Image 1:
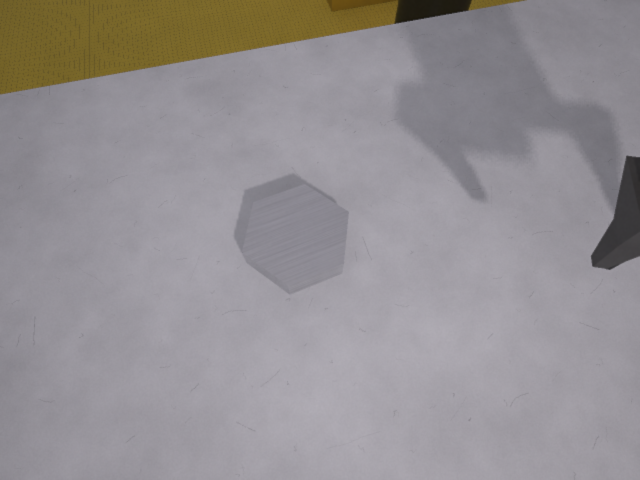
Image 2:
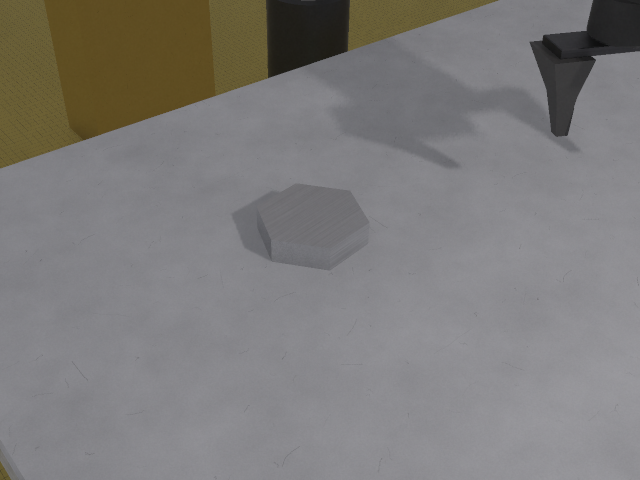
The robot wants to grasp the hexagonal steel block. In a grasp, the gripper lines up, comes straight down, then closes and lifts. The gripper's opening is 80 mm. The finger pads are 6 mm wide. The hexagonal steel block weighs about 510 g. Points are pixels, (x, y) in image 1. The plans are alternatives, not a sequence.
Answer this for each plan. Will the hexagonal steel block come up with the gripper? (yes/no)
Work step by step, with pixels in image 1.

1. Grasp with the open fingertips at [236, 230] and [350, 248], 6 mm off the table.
Way in: clear.
The fingers overlap it by 12 mm from their tips.
Width at the pads: 66 mm
Once gripped, the pads press on it head-on.
Weight: about 510 g
Center of mass: [297, 237], 2 mm horizontally from the middle of where it's gripped
The pads can hold that.
Answer: yes

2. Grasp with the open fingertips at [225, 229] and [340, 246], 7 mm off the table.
Way in: a finger hits the hexagonal steel block at [342, 236].
Answer: no

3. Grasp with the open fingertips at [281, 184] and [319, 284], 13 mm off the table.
Way in: clear.
The fingers overlap it by 4 mm from their tips.
Width at the pads: 65 mm
Once gripped, the pads press on it head-on.
Weight: about 510 g
Center of mass: [297, 237], 2 mm horizontally from the middle of where it's gripped
The pads can hold that.
Answer: yes
